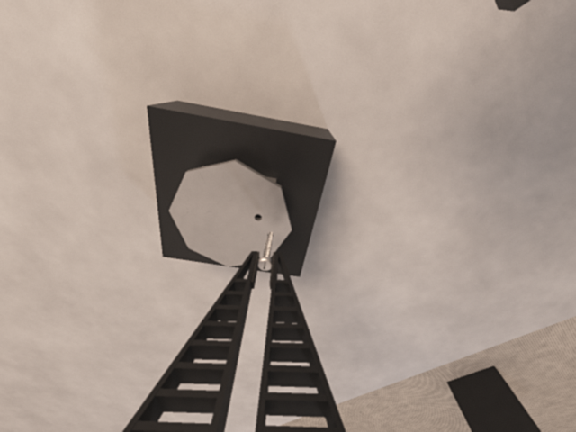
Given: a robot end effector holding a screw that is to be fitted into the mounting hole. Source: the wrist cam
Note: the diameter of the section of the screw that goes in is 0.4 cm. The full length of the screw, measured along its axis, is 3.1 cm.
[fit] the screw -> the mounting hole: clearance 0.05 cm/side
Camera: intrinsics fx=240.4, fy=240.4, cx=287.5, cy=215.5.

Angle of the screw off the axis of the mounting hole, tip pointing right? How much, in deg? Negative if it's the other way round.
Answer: +1.2

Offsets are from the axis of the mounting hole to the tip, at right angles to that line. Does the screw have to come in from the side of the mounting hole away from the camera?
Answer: Yes

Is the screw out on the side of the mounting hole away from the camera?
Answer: Yes

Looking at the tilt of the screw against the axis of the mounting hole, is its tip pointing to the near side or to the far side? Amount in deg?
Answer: Far side, 1.7°
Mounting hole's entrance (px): [258, 217]
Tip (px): [270, 234]
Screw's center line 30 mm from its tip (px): [265, 264]
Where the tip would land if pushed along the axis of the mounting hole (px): [271, 227]
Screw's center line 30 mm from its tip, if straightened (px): [265, 265]
